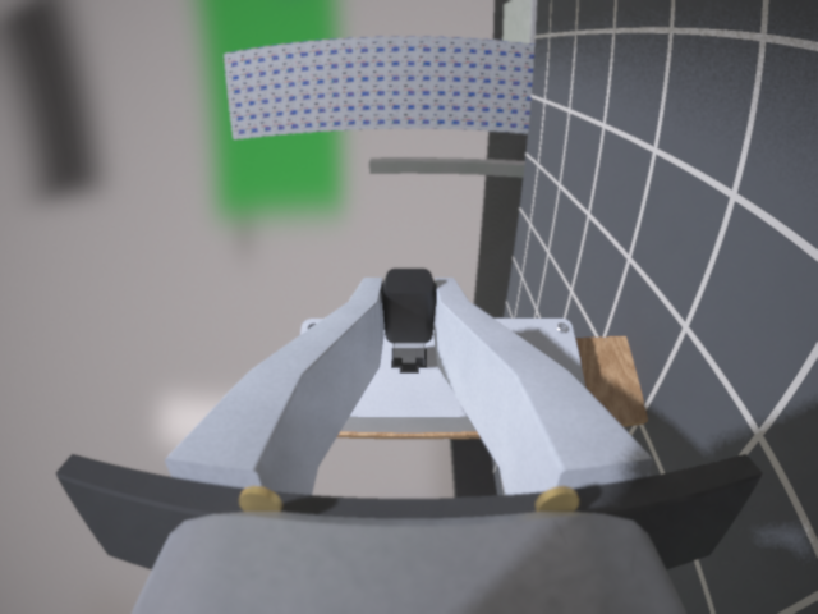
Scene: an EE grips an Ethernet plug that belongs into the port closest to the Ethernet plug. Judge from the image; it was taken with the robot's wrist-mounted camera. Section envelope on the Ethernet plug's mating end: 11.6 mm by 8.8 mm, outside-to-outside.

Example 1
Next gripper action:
It's lined up and straight, so push it straight in.
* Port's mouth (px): [409, 357]
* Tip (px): [408, 350]
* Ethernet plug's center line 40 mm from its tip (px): [408, 286]
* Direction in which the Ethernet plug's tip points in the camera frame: [0.00, 0.57, 0.82]
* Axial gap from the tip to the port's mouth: 7 mm
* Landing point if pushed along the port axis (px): [408, 358]
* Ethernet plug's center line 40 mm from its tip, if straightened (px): [408, 286]
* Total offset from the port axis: 0 mm
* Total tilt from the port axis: 0°
